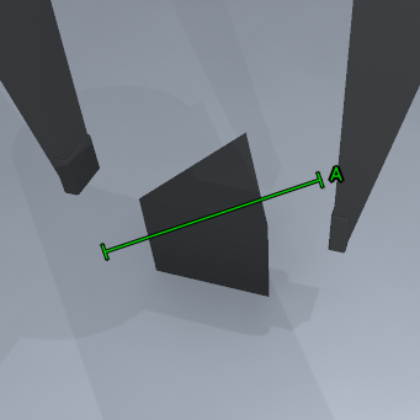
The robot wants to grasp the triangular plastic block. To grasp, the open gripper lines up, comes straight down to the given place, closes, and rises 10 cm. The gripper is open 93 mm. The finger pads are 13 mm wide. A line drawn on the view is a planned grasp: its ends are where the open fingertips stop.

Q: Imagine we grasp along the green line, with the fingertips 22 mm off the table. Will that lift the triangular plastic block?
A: Yes.
